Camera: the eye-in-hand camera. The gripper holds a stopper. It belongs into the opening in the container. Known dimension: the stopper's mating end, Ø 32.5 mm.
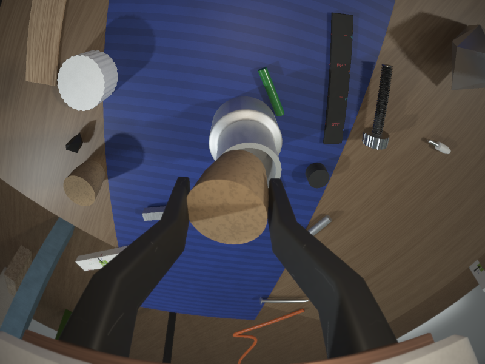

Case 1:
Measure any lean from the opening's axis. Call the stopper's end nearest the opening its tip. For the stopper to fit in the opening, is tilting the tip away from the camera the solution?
No
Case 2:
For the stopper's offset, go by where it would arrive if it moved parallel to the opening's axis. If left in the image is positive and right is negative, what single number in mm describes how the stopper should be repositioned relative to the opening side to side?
-4.8 mm
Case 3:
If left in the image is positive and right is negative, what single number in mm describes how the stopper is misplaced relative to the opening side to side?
+4.8 mm
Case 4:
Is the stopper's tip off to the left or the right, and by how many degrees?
The right, 11.4°
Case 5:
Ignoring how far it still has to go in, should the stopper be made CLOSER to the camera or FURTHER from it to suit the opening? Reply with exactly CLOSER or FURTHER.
FURTHER
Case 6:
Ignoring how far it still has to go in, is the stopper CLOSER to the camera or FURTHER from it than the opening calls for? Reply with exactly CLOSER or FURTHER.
CLOSER
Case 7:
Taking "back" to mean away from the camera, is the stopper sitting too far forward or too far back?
too far forward
